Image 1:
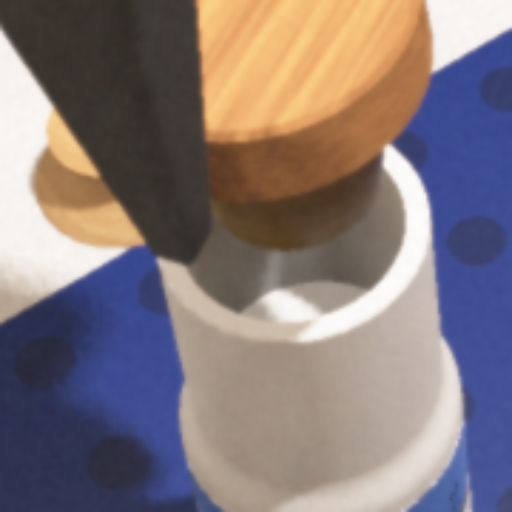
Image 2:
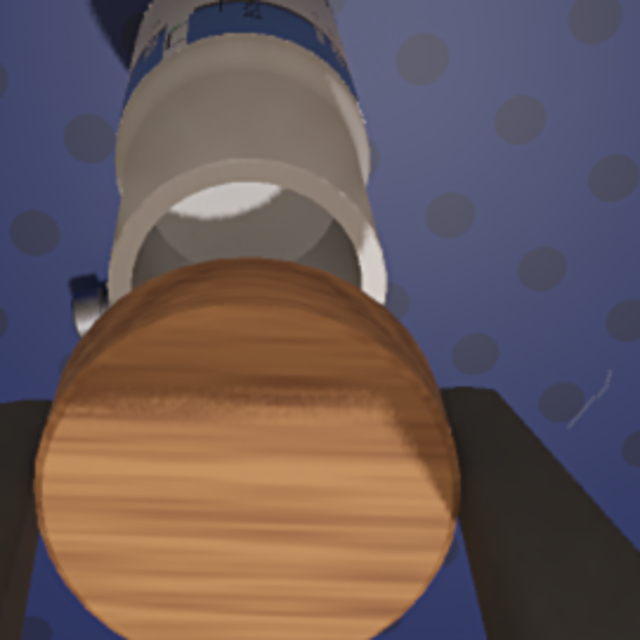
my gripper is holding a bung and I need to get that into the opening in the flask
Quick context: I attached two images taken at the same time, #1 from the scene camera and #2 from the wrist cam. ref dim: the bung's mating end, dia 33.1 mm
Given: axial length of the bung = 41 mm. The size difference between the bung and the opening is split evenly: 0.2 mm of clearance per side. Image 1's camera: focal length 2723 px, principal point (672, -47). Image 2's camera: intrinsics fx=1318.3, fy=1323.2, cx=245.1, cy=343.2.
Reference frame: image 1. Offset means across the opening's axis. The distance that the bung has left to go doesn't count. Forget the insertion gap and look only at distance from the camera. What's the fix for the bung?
Move it away from the camera.

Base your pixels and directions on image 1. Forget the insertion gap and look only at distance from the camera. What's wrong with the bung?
Too close to the camera.

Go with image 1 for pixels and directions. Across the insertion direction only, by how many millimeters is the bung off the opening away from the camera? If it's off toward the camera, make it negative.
-1.0 mm

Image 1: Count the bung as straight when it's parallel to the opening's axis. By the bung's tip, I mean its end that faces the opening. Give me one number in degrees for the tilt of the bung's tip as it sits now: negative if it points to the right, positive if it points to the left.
-3.9°

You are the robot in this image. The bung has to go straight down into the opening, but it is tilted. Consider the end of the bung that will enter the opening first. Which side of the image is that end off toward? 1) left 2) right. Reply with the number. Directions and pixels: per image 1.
2

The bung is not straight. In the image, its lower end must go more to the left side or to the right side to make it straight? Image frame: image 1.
left

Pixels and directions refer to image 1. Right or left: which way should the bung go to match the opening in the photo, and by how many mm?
Left, 1.5 mm

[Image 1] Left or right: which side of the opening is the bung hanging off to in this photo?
right

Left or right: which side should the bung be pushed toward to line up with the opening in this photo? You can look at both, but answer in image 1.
left
